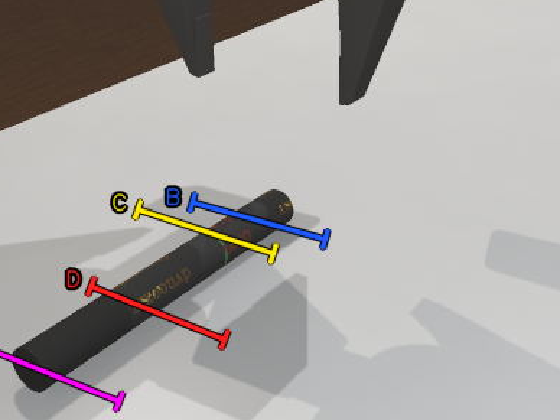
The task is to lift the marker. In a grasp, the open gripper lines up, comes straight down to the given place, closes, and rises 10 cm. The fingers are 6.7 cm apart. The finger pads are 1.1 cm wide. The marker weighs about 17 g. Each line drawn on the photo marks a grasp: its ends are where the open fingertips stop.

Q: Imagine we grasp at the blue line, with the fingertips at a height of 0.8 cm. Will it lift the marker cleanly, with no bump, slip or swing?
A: Yes
